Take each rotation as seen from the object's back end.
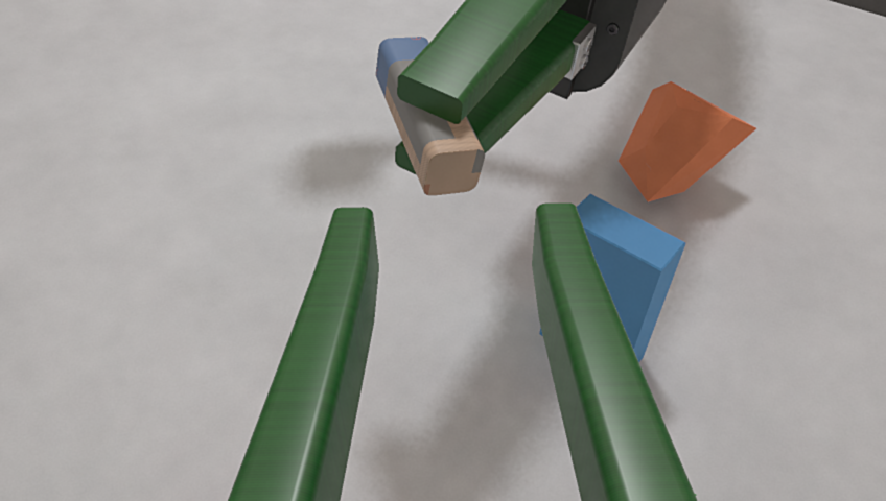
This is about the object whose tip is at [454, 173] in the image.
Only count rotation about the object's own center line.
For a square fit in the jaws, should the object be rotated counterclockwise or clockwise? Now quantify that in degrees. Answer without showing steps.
Clockwise, 5 degrees
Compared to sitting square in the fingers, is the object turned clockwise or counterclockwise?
Counterclockwise
